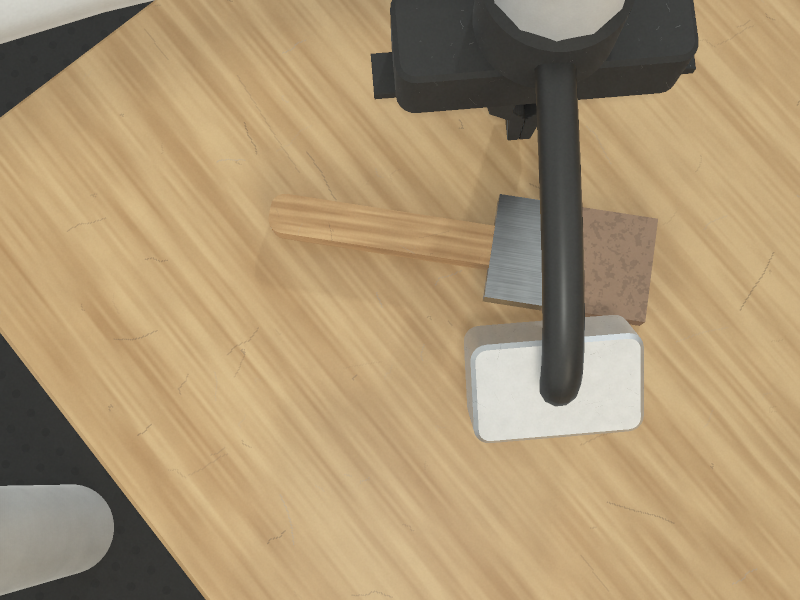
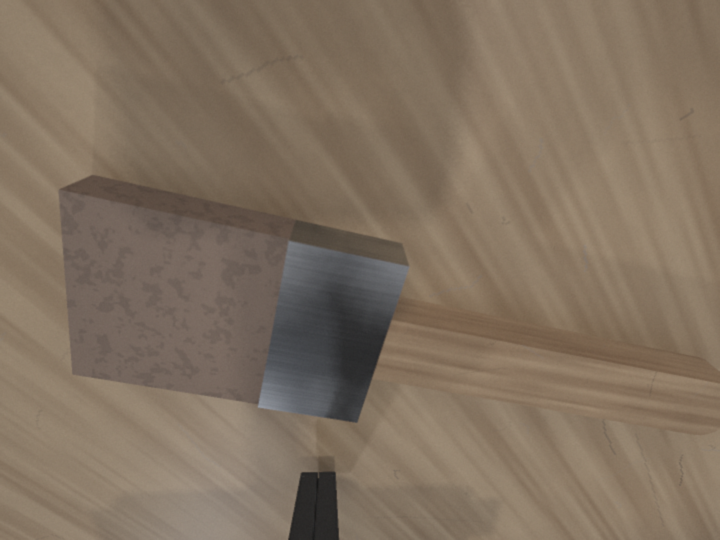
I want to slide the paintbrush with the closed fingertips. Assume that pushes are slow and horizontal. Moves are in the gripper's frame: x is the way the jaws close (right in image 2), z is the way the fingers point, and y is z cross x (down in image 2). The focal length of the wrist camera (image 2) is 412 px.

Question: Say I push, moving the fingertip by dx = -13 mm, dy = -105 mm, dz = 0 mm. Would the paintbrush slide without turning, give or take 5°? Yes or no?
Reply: No

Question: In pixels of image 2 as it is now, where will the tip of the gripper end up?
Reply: (234, 153)

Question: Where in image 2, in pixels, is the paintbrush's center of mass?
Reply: (369, 334)

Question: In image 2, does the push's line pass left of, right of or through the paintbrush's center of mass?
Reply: Left of it
